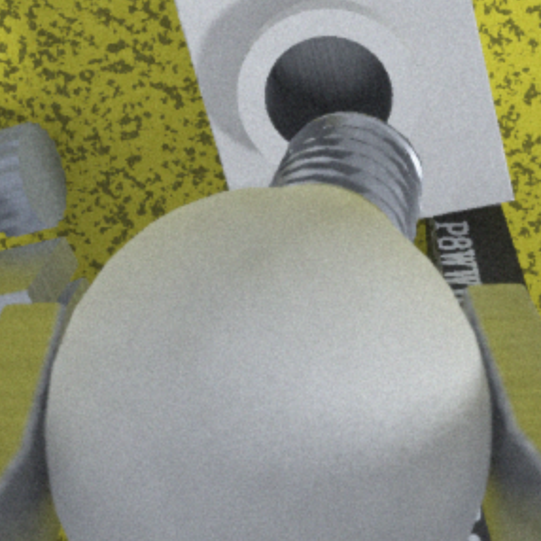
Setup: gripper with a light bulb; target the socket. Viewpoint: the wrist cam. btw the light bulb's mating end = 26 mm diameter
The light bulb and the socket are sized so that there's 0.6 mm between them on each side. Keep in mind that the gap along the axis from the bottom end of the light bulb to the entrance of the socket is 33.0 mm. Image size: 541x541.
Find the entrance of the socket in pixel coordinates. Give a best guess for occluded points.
(328, 97)

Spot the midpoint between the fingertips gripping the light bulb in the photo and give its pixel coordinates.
(267, 362)

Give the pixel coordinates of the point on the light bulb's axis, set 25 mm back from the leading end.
(325, 254)

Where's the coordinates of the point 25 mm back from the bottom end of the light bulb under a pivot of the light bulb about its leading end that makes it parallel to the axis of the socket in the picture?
(355, 244)

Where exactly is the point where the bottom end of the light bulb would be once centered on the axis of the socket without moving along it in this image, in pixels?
(324, 164)

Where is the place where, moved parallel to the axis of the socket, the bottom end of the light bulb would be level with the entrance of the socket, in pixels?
(353, 104)

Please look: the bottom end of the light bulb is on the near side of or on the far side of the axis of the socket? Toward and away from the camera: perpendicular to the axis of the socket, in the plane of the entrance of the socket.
far side

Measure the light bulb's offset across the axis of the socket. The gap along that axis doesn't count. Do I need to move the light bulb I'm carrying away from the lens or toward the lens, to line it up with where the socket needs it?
I need to move it toward the lens.

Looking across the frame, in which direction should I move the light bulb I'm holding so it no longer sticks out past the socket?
To the left.

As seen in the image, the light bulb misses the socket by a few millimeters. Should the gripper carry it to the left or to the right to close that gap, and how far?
To the left, 5.4 mm

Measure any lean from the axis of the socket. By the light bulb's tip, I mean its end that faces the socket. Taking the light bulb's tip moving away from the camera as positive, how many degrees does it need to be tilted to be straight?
5°

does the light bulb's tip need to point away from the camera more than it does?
yes

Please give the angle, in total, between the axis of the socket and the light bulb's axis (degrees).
12°
